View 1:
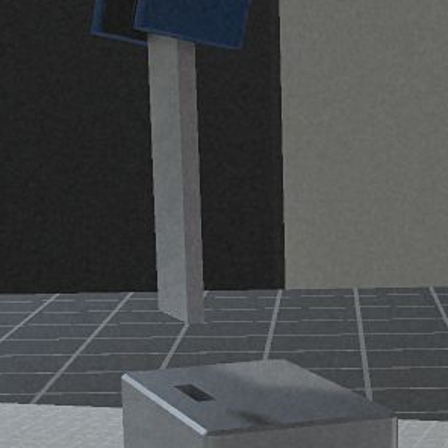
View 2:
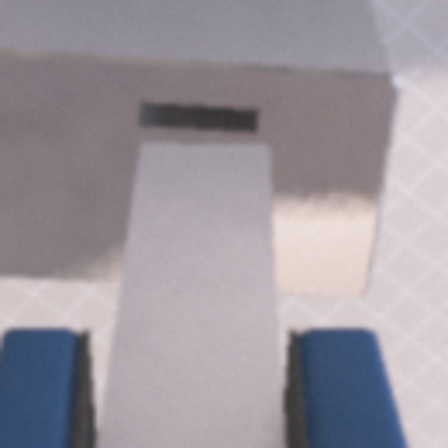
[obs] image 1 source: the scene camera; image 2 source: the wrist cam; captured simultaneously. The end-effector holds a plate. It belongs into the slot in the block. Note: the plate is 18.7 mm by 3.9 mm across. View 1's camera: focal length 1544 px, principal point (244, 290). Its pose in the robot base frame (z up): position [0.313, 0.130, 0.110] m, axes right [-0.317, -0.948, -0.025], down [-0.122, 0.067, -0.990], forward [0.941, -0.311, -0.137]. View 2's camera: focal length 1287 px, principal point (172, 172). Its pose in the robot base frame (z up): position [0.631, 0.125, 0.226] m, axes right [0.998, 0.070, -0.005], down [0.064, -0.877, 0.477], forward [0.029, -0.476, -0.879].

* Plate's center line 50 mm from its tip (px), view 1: (172, 90)
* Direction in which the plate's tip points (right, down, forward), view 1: [0.03, 0.98, 0.18]
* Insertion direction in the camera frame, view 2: [0.01, -0.48, 0.88]
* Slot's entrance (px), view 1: (194, 392)
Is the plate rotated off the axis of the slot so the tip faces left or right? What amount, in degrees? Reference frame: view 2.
Right, 2°
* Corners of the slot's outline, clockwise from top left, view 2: (139, 101), (259, 109), (257, 133), (137, 126)
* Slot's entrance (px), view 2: (198, 117)
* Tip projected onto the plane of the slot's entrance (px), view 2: (203, 104)
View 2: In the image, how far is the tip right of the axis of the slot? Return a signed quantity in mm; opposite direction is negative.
0.8
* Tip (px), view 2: (205, 155)
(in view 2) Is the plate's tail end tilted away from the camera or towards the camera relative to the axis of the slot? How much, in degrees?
Towards, 1°
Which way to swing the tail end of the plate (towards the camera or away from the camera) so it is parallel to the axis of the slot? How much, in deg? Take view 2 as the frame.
Away, 1°
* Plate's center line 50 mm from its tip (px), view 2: (195, 353)
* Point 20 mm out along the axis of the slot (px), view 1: (191, 304)
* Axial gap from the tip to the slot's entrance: 17.5 mm
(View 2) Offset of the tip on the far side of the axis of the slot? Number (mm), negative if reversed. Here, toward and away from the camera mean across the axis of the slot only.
-2.4
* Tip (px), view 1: (181, 316)
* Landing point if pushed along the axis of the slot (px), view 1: (183, 393)
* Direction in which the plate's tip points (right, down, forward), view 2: [0.04, -0.46, 0.89]
